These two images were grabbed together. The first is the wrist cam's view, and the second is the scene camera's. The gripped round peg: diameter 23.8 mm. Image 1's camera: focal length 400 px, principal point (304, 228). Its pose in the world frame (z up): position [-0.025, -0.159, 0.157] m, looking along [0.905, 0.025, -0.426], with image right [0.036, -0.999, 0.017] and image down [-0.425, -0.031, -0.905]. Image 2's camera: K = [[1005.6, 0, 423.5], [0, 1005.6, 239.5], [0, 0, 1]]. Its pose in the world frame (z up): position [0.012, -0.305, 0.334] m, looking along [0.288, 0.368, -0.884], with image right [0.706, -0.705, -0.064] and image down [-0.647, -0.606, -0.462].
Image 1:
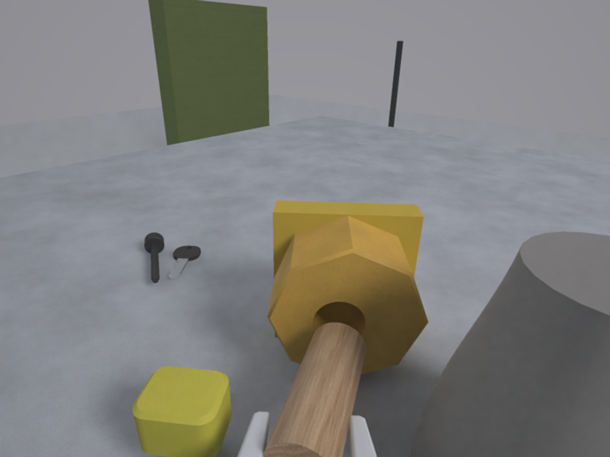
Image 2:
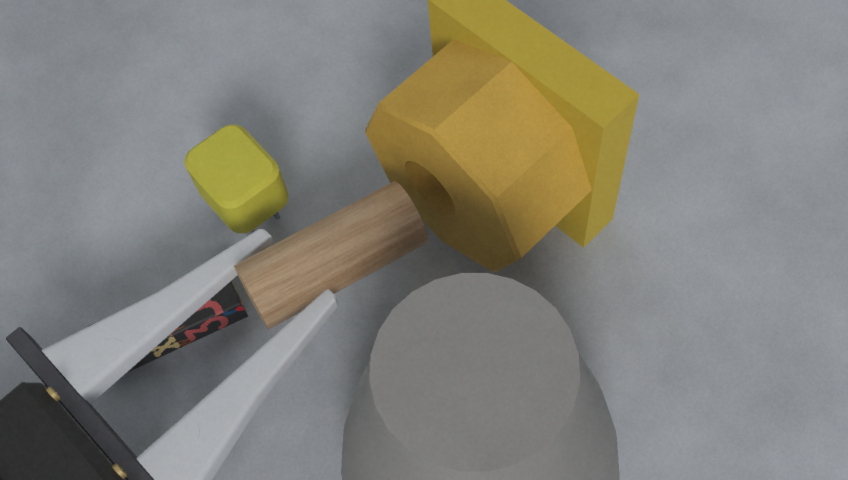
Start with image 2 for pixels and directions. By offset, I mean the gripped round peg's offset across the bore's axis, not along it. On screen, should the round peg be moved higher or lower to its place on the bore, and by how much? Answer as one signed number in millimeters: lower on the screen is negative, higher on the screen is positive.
+2 mm

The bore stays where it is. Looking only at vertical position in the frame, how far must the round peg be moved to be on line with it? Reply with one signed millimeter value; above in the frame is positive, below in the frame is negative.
+2 mm

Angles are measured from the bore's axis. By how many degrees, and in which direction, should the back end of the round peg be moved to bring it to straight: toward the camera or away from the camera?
5°, toward the camera

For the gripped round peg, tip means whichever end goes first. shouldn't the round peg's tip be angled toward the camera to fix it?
no

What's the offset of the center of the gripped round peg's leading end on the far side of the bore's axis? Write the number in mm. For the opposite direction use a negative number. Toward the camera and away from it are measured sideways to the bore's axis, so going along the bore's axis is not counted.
4

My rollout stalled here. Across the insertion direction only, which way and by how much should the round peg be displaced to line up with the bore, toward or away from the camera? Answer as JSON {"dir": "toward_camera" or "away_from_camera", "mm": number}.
{"dir": "toward_camera", "mm": 4}

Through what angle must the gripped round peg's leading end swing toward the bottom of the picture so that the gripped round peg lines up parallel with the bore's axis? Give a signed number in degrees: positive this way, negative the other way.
-14

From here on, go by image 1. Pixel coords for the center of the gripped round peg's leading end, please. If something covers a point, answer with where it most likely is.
(338, 345)

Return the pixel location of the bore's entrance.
(339, 323)

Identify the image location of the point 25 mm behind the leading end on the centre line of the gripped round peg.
(325, 386)

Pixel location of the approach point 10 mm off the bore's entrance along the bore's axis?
(339, 338)

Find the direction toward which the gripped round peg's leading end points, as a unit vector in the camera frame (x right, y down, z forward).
[0.28, -0.38, 0.88]

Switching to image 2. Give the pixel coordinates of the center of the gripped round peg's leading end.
(410, 212)

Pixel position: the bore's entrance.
(429, 188)

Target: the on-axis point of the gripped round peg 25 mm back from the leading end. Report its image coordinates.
(345, 247)

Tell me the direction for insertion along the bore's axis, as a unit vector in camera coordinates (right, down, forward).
[0.71, -0.65, 0.29]

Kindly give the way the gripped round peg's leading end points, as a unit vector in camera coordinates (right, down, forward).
[0.86, -0.47, 0.21]

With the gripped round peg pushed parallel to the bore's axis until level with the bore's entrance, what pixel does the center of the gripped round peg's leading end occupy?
(430, 194)

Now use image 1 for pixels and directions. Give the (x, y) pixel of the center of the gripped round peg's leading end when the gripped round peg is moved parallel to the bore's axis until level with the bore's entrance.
(338, 330)

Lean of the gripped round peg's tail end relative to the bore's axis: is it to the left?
Yes

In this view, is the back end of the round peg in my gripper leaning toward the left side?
Yes

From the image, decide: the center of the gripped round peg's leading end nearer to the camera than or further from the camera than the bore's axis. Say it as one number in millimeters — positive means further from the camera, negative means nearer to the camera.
4
